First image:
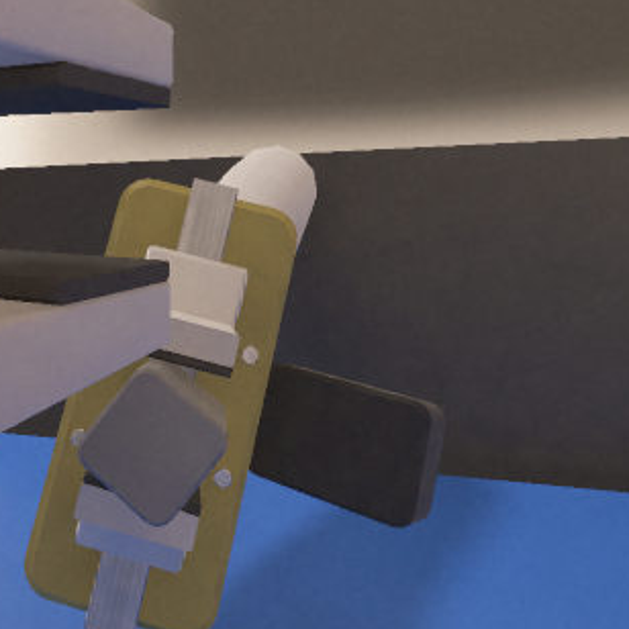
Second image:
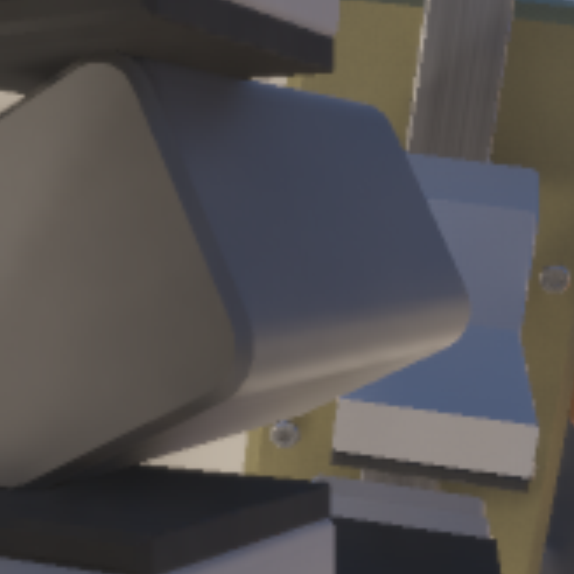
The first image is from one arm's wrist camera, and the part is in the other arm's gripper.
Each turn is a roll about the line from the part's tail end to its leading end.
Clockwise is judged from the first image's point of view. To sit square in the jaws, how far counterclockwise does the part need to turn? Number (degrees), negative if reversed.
+25
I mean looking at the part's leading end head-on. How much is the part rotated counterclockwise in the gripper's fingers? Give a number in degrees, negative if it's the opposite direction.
-25
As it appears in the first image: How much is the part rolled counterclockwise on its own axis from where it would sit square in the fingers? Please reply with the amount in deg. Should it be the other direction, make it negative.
-25
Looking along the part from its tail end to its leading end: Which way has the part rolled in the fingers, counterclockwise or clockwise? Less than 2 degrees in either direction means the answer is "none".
Counterclockwise
